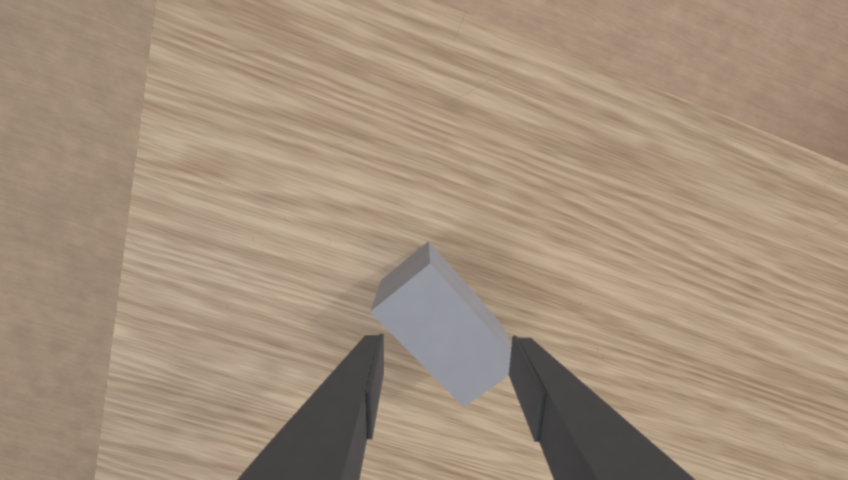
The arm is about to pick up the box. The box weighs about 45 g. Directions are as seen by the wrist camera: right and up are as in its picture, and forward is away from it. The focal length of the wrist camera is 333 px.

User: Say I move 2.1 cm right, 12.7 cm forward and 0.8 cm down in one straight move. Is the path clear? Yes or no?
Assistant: No
